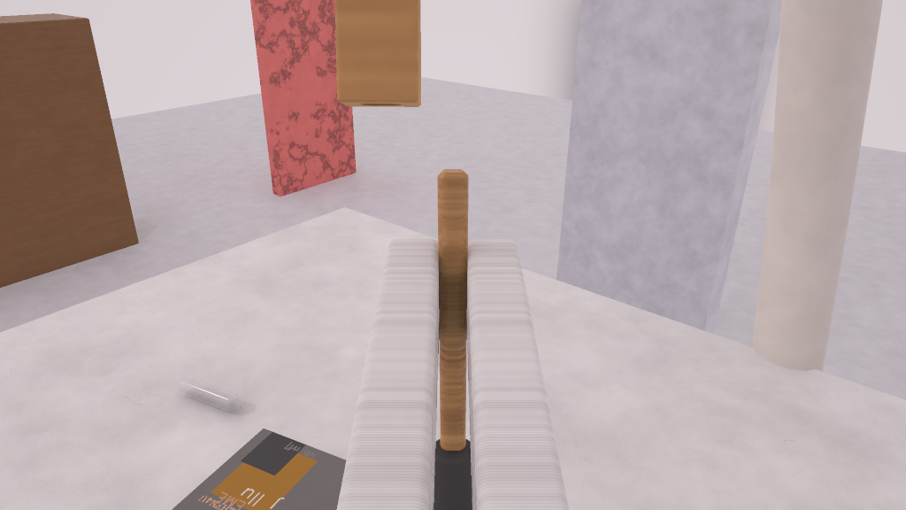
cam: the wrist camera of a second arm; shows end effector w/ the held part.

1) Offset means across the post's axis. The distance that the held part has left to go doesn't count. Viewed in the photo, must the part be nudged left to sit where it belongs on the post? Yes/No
No

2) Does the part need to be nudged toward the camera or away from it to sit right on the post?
Away from it

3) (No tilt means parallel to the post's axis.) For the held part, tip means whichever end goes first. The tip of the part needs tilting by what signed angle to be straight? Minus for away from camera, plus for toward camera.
-16°

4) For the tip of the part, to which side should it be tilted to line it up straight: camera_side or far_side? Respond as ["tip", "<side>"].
["tip", "far_side"]
